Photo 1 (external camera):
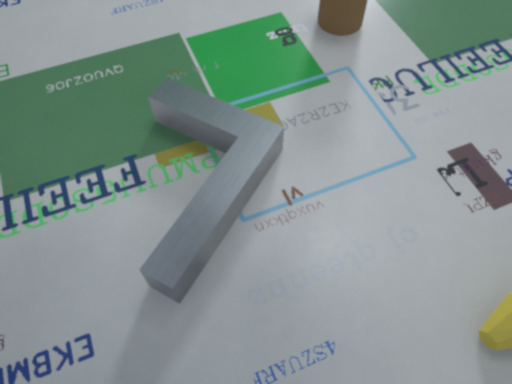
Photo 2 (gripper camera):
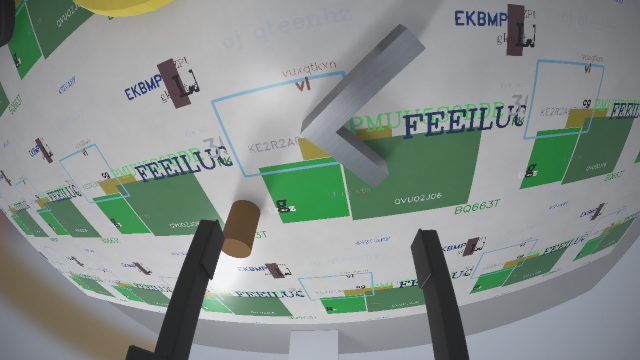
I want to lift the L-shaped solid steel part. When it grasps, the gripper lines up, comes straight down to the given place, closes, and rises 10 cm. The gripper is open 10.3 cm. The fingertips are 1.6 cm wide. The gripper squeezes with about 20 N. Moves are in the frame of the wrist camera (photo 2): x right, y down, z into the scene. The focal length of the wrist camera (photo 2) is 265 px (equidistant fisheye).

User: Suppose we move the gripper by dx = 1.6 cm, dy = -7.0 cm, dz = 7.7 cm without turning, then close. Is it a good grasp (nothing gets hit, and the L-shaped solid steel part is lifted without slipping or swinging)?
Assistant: Yes
